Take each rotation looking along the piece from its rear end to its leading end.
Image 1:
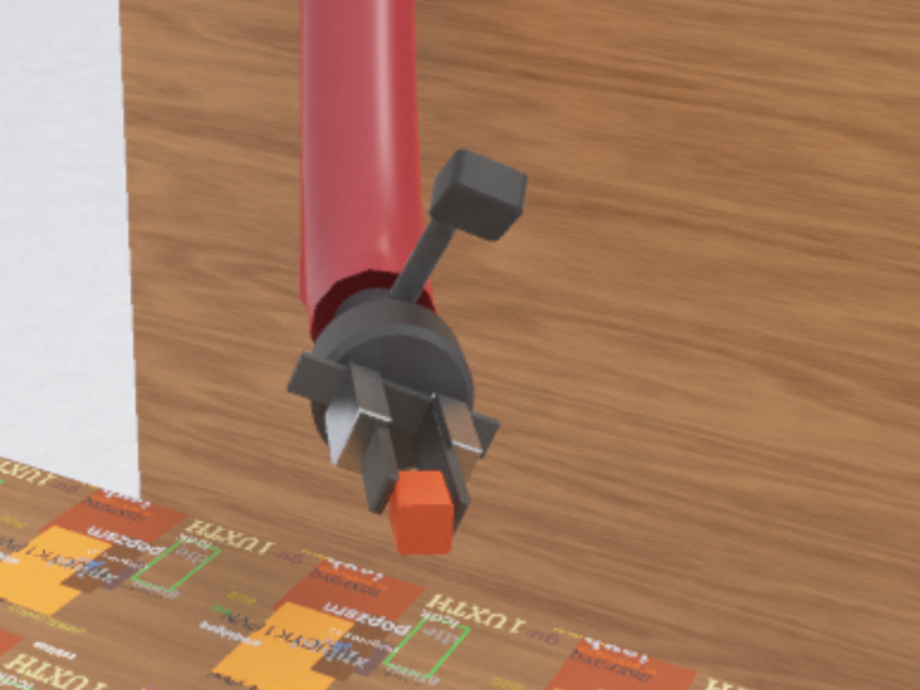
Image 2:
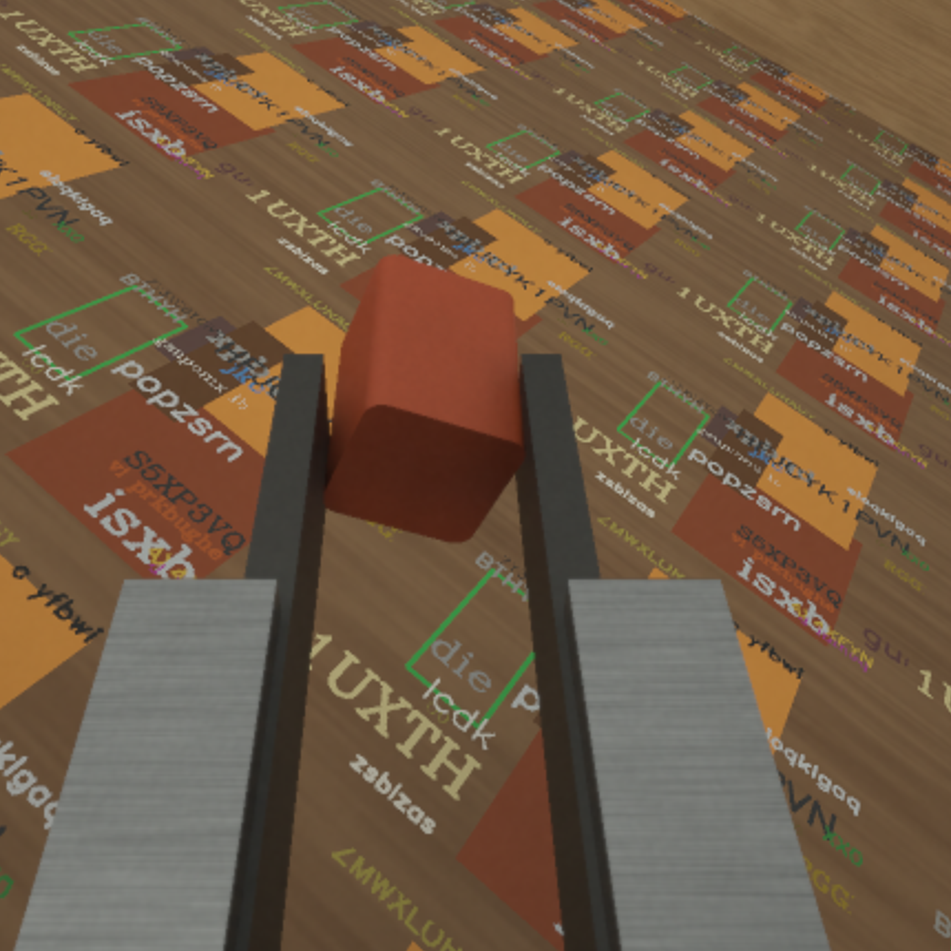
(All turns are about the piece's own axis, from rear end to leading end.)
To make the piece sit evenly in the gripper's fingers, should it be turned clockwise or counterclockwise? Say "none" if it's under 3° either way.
Counterclockwise

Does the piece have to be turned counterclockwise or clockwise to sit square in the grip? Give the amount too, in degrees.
21° counterclockwise
